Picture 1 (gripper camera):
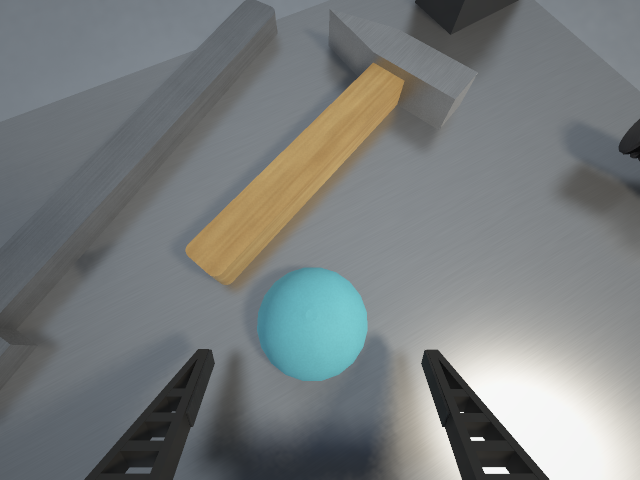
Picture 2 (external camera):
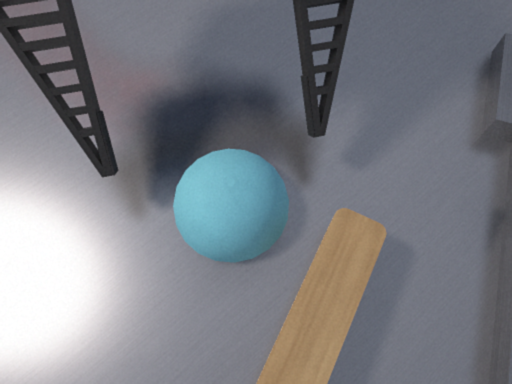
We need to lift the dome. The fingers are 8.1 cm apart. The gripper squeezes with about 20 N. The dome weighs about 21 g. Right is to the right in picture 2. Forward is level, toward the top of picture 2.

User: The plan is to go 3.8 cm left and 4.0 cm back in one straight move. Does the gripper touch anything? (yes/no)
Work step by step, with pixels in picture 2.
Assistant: Path of the gripper's tip: (215, 154) to (110, 248)
Height above the table: 2.2 cm to 2.2 cm
After 2.7 cm, a finger hits the dome at (266, 174).
Answer: yes
